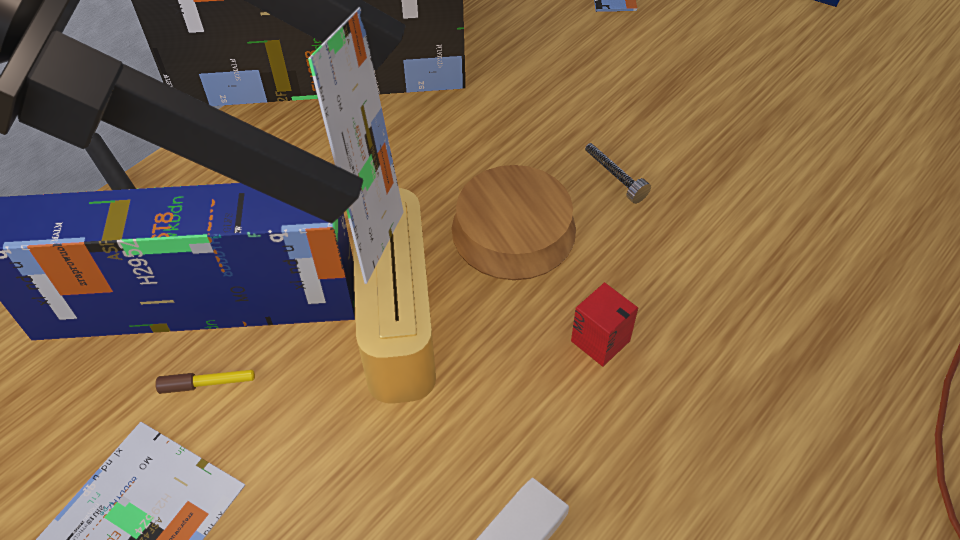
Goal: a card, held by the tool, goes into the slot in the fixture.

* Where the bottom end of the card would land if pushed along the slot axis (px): (388, 265)
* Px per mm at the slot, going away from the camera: 2.0
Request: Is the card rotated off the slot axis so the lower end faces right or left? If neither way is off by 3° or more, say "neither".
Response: Right
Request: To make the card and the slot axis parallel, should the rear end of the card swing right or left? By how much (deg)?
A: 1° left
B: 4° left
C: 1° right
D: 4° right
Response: D
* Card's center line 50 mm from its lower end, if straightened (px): (371, 157)
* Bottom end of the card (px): (385, 246)
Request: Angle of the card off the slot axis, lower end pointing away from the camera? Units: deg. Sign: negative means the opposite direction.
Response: -23
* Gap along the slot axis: 0.0127 m
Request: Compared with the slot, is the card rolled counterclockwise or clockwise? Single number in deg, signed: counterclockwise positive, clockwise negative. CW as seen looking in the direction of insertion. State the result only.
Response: -15
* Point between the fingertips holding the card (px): (370, 121)
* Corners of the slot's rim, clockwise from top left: (388, 215), (391, 215), (398, 319), (395, 319)
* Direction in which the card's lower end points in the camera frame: [0.14, 0.84, 0.52]
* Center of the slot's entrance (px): (393, 265)
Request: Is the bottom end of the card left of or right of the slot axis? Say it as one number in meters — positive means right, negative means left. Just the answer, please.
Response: -0.0020
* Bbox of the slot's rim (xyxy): [388, 215, 398, 319]
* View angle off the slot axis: 37°
